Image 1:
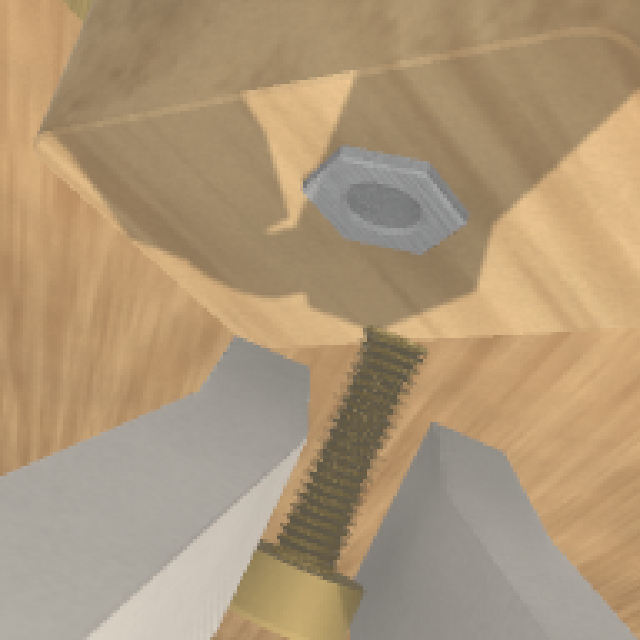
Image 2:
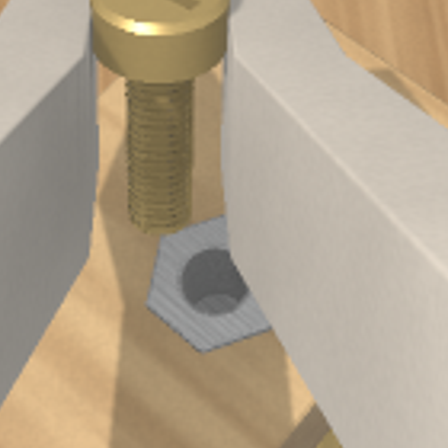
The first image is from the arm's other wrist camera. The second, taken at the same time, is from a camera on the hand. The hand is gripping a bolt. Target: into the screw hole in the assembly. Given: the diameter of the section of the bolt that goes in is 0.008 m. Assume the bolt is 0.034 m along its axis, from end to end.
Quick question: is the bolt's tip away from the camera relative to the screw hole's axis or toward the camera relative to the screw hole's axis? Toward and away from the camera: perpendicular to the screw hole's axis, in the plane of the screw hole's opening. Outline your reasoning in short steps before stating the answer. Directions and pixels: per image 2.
Image 2: tip at [160, 214], screw hole at [214, 279]
Image 1: tip at [397, 337], screw hole at [382, 209]
Let g be the gap along the axis, d the offset away from image 2's camera, and s the offset to the right in image 2
s ≈ -5.8 mm
In image 2 it looks 8.2 mm out along the axis: 0.34 g + 0.94 d + 0.05 s = 8.2
In image 1 it looks 12.9 mm out along the axis: 0.85 g + 0.52 d - 0.03 s = 12.9
Solving: g = 12.1 mm, d = 4.6 mm
Final answer: away
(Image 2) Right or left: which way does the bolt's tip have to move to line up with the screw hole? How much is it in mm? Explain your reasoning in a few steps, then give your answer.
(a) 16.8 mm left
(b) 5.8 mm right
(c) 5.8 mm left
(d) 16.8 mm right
Tip at [160, 214], screw hole at [214, 279]
Gap along the axis ≈ 12.0 mm
Pushed straight in, it lands at [165, 250]
Its miss has a component of 44.7 px left
Scale that way ≈ 7.69 px/mm
Offset = 44.7 / 7.69 = 5.8 mm
Final answer: b
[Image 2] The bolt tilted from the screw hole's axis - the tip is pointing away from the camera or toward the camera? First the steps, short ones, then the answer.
If it were straight, the bolt would be seen about 23° from end-on
It's seen about 46° from end-on
Its rear end leans 46 - 23 = 23° away from the camera, so its tip points toward the camera
Final answer: toward
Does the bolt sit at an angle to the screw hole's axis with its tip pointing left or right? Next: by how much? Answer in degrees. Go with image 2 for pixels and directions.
6° left
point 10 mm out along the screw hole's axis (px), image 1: [360, 286]
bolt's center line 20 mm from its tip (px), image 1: [326, 505]
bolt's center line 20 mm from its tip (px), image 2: [160, 88]
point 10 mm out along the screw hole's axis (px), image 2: [212, 251]
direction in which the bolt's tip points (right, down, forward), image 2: [0.00, 0.82, 0.57]
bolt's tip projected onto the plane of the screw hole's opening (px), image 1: [422, 246]
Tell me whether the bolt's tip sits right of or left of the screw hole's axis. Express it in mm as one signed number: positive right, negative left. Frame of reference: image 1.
5.4
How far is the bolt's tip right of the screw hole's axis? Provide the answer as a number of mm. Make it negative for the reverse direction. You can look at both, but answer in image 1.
5.4
